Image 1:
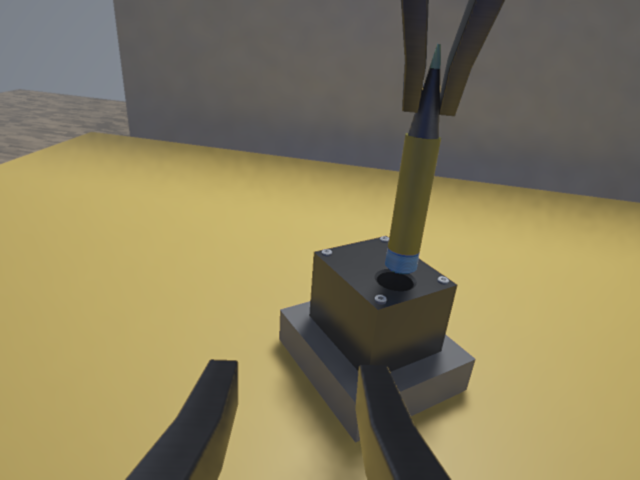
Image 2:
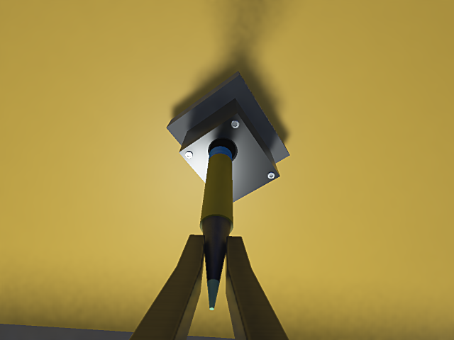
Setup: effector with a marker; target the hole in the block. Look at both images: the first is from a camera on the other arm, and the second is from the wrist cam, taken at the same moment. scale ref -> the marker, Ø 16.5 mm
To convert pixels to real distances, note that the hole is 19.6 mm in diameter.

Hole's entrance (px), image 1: [395, 279]
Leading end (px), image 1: [400, 267]
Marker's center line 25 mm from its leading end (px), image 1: [408, 222]
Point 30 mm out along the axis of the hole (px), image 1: [404, 228]
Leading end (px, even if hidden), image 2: [220, 155]
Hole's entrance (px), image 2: [222, 151]
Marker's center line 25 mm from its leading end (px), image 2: [219, 175]
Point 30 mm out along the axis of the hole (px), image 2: [222, 171]
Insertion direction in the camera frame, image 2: [-0.01, -0.49, 0.87]
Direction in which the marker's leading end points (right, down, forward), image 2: [0.01, -0.56, 0.83]
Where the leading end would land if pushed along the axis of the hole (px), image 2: [220, 151]
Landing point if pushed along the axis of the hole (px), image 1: [398, 279]

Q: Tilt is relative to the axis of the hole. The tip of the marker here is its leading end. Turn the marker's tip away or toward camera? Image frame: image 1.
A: away

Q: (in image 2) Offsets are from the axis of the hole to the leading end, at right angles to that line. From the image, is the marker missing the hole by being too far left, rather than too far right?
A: Yes

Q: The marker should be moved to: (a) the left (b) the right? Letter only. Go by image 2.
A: b
